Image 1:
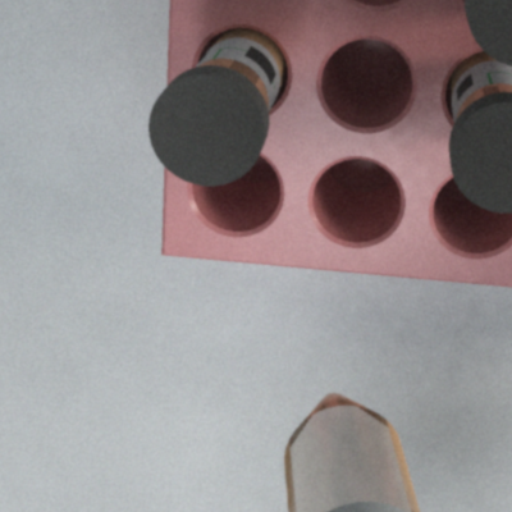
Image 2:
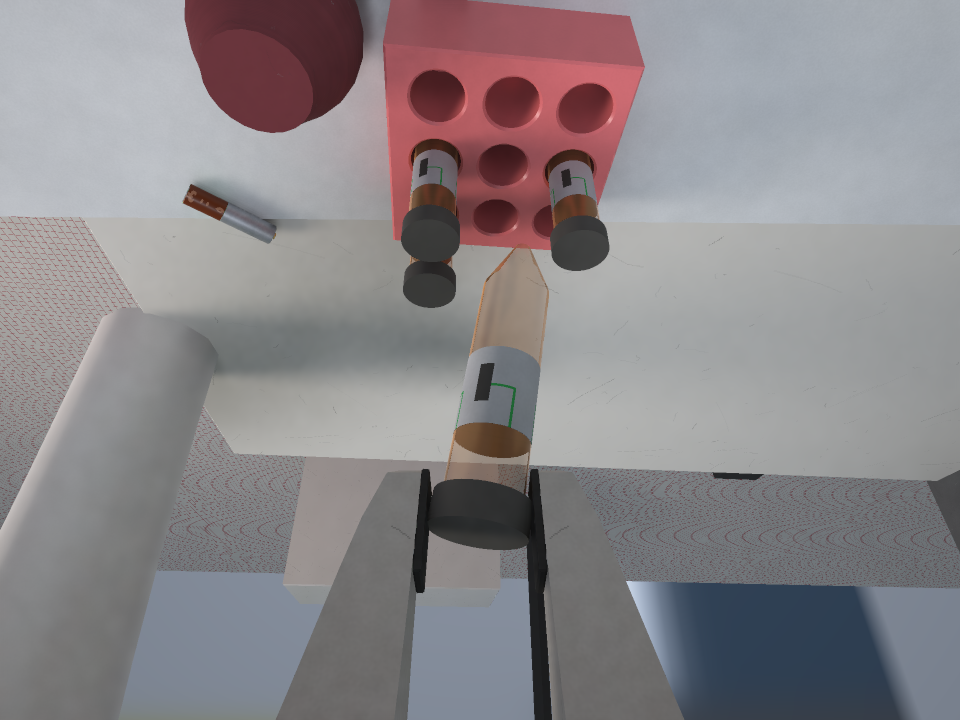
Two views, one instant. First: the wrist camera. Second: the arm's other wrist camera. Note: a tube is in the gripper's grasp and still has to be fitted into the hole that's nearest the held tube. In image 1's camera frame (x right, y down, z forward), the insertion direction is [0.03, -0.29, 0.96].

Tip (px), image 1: (333, 404)
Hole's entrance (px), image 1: (356, 202)
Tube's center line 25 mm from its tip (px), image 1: (350, 496)
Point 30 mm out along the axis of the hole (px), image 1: (349, 254)
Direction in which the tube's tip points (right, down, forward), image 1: [-0.12, -0.28, 0.95]
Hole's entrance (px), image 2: (512, 104)
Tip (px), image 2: (522, 249)
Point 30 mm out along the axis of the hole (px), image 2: (515, 157)
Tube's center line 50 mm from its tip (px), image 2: (497, 405)
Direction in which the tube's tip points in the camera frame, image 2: [0.16, -0.83, 0.54]
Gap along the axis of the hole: 78.1 mm
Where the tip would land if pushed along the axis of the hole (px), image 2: (513, 89)
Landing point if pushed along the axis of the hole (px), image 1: (356, 227)
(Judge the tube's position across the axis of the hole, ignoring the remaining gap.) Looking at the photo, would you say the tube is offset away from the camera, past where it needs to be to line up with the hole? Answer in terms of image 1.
Yes
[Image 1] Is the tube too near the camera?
No
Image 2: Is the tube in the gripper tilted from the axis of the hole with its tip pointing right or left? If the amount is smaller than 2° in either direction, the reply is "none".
Right
